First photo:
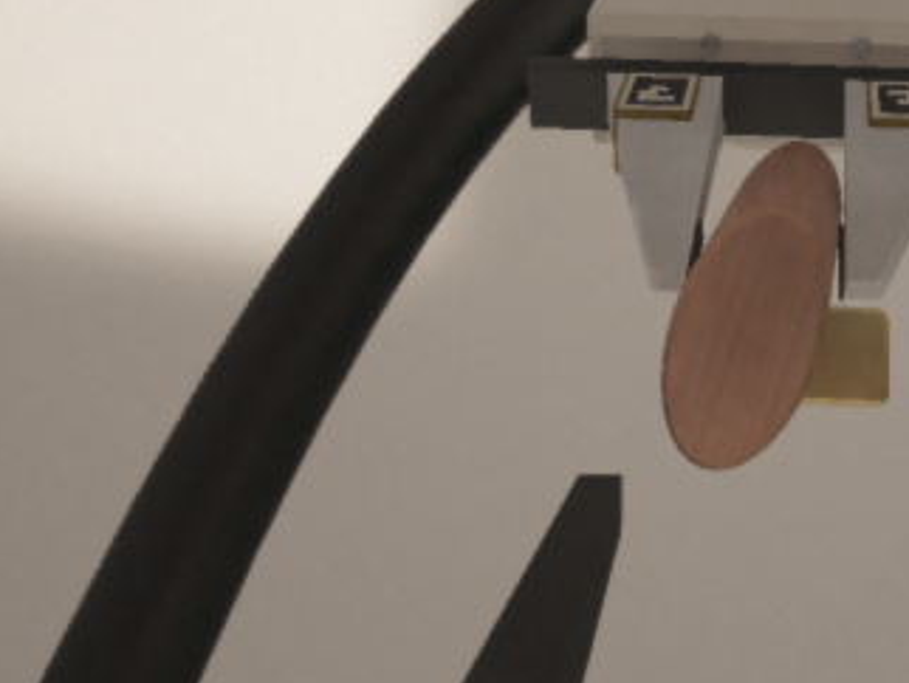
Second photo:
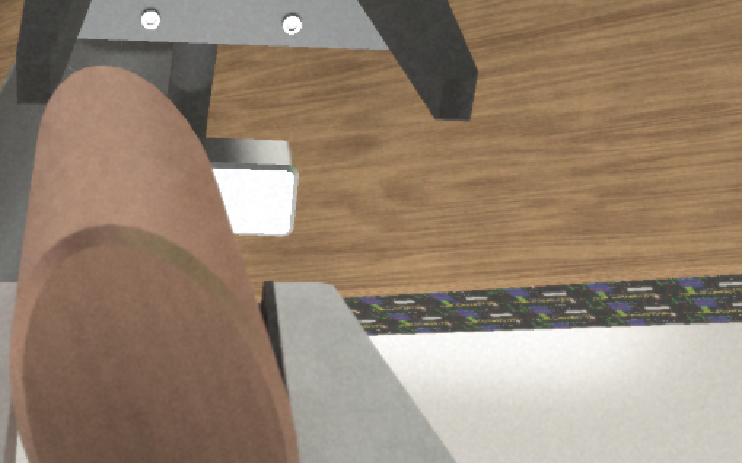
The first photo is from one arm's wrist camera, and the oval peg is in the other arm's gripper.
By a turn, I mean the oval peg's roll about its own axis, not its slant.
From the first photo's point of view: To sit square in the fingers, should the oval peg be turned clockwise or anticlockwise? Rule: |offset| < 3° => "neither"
Anticlockwise
